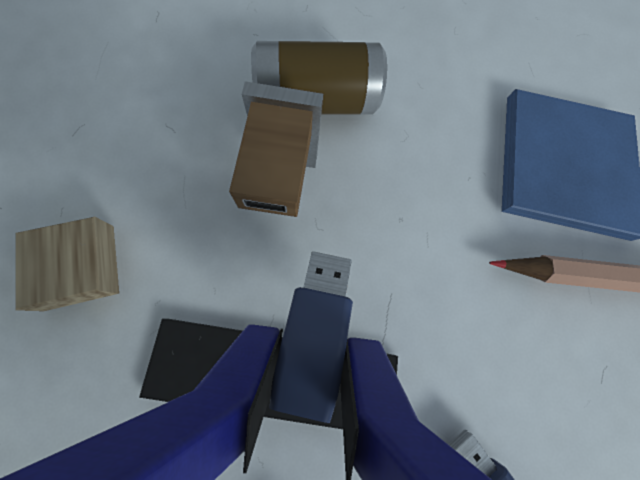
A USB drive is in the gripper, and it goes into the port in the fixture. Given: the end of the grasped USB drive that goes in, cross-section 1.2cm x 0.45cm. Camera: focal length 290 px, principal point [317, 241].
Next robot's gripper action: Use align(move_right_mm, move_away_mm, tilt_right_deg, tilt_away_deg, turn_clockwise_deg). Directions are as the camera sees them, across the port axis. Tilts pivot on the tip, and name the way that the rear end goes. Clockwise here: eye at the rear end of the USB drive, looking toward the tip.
align(-22.0, -1.5, 5, 9, 3)
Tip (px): [331, 257]
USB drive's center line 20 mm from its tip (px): [317, 324]
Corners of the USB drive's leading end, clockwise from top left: [311, 250], [352, 259], [350, 264], [311, 256]
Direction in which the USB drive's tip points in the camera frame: [0.20, -0.89, 0.41]
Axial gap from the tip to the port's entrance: 0.0120 m
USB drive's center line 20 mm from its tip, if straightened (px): [322, 326]
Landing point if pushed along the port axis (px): [336, 220]
